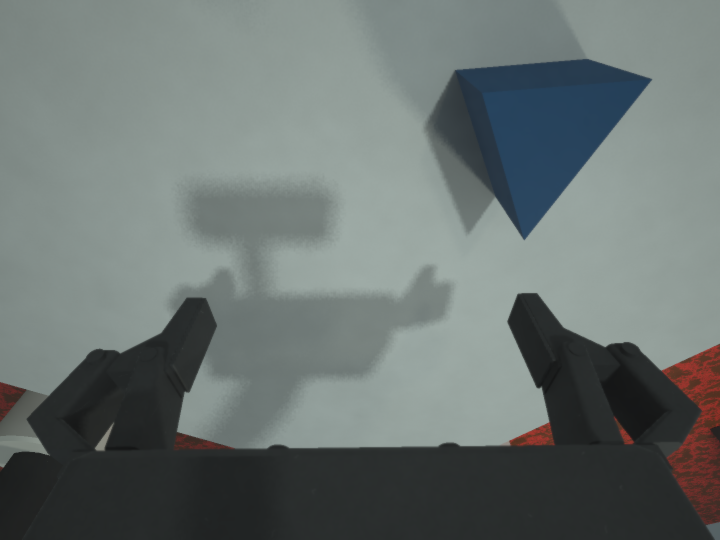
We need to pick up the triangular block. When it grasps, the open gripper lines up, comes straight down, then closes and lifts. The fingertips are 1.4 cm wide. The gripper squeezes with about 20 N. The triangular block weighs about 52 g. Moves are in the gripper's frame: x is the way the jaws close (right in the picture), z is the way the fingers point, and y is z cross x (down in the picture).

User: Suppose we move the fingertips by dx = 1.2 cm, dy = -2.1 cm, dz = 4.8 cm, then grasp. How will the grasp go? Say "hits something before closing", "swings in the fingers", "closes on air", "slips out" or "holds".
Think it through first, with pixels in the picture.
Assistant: Open fingertips: (262, 196) and (514, 192)
Their height above the table: 2.1 cm
Way in: a finger hits the triangular block at (537, 196).
Answer: hits something before closing

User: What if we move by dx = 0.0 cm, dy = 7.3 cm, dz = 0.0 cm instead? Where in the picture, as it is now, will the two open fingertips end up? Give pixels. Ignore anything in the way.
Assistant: (254, 415) and (472, 412)

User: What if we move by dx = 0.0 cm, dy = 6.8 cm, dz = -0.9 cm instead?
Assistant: (246, 428) and (480, 426)

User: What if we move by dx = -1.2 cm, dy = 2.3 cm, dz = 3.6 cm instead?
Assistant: (225, 291) and (448, 288)

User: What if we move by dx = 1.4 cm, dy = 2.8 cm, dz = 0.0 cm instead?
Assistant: (265, 358) and (528, 355)
